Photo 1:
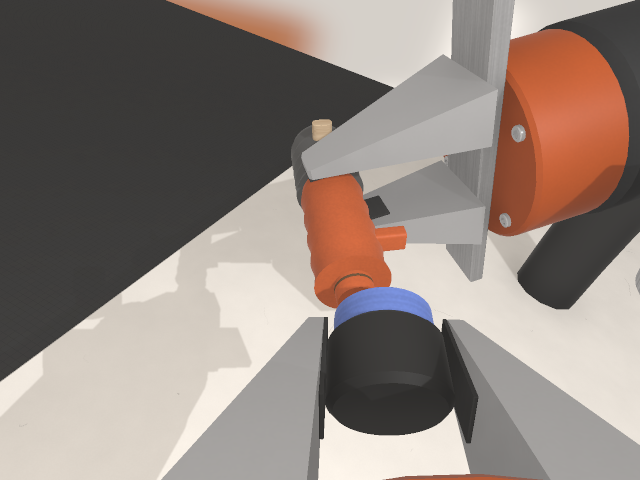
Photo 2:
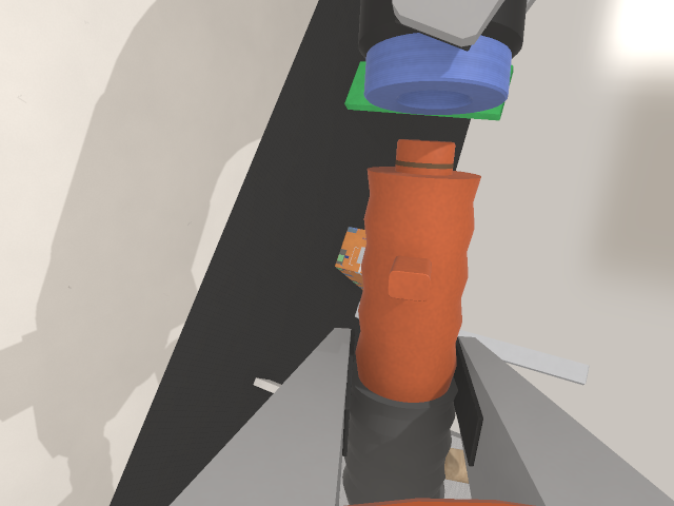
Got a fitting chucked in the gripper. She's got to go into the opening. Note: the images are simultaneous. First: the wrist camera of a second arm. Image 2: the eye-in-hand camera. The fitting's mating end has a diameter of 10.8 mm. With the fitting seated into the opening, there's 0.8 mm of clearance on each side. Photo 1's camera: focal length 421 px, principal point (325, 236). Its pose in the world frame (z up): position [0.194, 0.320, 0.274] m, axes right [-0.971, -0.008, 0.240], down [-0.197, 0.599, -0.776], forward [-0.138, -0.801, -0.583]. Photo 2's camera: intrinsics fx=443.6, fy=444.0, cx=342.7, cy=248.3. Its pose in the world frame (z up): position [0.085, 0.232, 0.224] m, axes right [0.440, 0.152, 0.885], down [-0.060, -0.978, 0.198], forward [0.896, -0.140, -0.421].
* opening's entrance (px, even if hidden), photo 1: (382, 317)
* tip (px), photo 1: (357, 300)
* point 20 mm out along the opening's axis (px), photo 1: (377, 259)
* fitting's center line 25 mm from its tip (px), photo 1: (341, 238)
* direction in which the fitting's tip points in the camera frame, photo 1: [0.14, 0.65, -0.75]
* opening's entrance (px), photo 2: (433, 100)
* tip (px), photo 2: (426, 140)
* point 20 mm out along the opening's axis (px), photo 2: (424, 216)
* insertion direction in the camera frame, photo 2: [0.06, -0.99, -0.09]
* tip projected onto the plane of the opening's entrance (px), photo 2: (428, 108)
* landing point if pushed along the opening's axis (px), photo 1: (357, 318)
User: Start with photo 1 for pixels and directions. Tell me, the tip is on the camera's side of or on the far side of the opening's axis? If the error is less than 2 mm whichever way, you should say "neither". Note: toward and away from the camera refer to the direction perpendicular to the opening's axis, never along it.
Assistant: neither
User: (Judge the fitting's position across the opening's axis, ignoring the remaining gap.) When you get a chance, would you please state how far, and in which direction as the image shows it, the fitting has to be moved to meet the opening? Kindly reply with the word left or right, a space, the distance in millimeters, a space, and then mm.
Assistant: right 6.2 mm
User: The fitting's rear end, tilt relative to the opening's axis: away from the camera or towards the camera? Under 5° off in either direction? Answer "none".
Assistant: none
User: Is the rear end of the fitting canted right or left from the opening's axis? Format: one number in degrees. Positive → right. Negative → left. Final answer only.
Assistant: -9.8
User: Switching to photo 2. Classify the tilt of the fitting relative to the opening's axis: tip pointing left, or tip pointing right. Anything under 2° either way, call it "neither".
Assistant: neither
